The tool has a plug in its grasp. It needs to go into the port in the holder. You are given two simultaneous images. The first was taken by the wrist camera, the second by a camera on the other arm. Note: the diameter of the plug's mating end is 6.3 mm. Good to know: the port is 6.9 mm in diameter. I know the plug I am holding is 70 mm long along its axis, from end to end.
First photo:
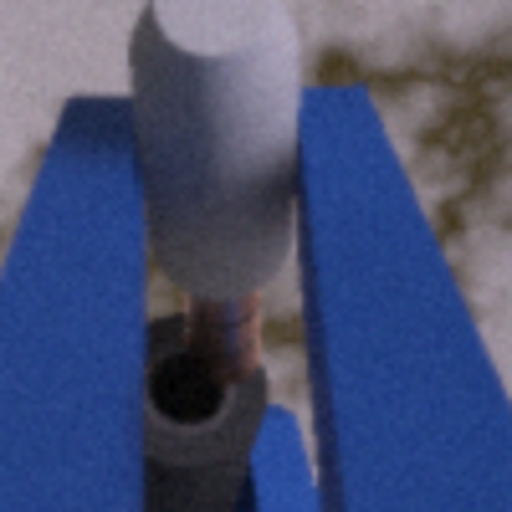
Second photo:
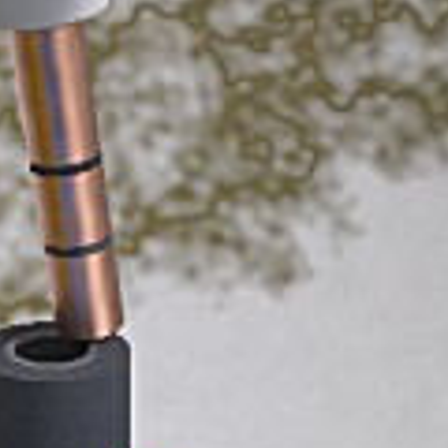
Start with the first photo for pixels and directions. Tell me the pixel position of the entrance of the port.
[187, 388]
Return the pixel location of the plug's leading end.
[225, 354]
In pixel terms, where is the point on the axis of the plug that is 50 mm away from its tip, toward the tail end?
[217, 129]
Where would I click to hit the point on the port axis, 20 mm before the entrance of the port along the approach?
[212, 295]
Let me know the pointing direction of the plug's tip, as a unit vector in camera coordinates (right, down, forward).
[0.02, 0.39, 0.92]
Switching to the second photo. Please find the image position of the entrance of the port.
[51, 350]
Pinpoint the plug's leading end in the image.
[91, 333]
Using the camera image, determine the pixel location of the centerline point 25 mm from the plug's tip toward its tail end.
[51, 67]
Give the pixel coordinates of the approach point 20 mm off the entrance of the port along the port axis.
[49, 132]
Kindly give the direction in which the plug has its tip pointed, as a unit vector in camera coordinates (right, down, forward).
[0.14, 0.83, 0.54]
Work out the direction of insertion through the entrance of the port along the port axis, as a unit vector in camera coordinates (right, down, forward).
[0.01, 0.87, 0.49]
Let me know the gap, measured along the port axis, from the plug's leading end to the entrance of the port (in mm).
0.5 mm
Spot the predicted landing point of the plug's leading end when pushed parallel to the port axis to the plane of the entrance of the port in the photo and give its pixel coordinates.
[91, 338]
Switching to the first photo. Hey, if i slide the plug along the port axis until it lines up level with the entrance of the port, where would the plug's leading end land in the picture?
[224, 356]
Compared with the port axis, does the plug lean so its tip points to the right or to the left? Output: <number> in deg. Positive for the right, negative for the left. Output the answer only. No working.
6
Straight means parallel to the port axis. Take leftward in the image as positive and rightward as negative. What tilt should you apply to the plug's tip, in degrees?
6°
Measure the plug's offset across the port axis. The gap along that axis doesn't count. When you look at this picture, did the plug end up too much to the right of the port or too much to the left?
right
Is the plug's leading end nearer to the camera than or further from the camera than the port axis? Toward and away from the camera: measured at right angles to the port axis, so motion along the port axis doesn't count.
further
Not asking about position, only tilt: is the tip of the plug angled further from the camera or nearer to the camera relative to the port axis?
further
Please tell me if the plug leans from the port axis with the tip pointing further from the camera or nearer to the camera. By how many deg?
further, 6°
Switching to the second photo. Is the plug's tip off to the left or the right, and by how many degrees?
The right, 8°
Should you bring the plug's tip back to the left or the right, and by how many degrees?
The left, 8°
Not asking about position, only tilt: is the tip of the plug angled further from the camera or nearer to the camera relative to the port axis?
further
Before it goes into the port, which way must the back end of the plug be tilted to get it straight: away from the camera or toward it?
The back end must be tilted 4° away from the camera.
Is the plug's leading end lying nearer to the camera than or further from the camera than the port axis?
further
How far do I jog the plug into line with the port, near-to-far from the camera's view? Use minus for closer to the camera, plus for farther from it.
-2.7 mm
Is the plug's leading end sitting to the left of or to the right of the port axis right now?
right
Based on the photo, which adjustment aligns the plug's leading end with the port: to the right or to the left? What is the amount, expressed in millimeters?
left, 3.7 mm
